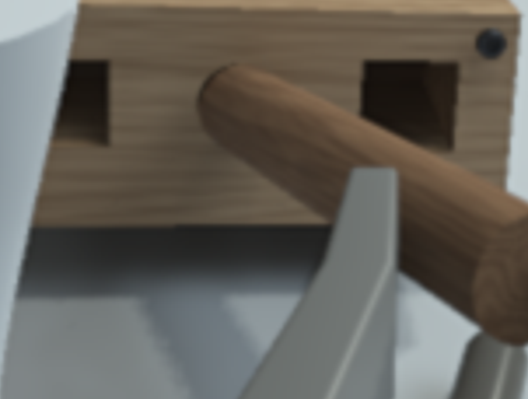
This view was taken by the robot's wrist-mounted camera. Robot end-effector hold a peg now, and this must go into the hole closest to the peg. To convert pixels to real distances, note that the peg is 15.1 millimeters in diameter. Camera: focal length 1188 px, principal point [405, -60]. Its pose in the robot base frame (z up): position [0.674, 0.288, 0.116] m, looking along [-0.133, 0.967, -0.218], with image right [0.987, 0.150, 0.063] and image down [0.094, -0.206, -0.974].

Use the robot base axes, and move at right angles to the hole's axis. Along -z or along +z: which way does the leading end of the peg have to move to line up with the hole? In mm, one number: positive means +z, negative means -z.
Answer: -1
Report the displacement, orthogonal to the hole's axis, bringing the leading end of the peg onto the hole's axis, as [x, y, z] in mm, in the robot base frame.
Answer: [-0.1, 0.0, -0.8]
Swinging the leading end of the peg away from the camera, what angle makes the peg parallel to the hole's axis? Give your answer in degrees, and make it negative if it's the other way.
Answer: -7
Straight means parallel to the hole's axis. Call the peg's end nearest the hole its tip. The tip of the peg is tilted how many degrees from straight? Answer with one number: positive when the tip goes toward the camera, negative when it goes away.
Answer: -7°
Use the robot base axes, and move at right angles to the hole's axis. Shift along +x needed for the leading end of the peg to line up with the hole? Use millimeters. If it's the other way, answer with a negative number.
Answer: 0
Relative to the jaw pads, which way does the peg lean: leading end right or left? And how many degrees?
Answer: left, 29°
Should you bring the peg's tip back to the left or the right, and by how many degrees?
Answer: The right, 21°
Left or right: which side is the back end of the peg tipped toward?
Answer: Right
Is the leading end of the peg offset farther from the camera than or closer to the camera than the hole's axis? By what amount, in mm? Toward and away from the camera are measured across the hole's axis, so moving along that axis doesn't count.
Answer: closer, 1 mm
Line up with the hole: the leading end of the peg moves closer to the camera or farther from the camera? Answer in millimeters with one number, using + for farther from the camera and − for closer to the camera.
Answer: 1
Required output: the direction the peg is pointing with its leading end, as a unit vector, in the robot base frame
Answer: [-0.60, 0.79, -0.13]
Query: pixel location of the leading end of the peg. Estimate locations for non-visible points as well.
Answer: [240, 106]
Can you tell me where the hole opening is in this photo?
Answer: [239, 105]
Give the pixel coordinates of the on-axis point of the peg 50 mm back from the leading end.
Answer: [366, 182]
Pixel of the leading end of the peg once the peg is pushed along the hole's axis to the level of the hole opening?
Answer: [240, 100]
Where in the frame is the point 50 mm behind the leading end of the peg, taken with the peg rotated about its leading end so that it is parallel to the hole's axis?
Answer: [240, 238]
